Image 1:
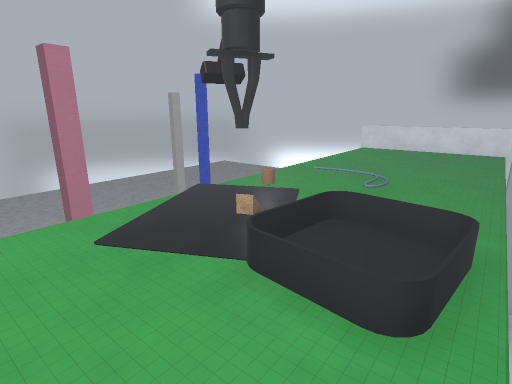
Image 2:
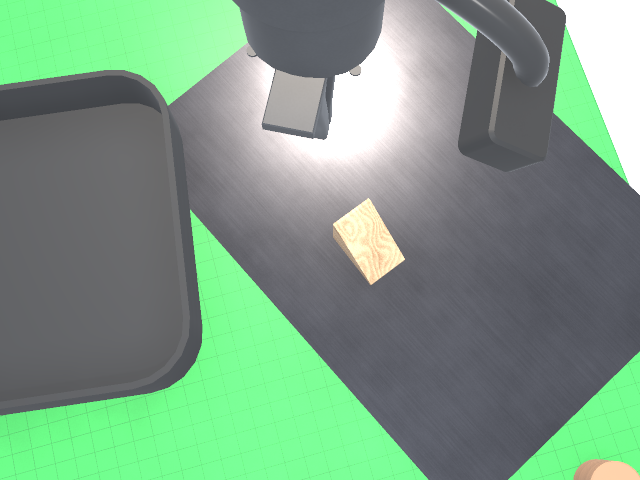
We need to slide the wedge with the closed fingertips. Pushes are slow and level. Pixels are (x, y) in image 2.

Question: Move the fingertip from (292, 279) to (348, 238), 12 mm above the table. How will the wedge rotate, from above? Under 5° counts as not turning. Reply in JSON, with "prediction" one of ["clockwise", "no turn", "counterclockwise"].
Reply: {"prediction": "clockwise"}
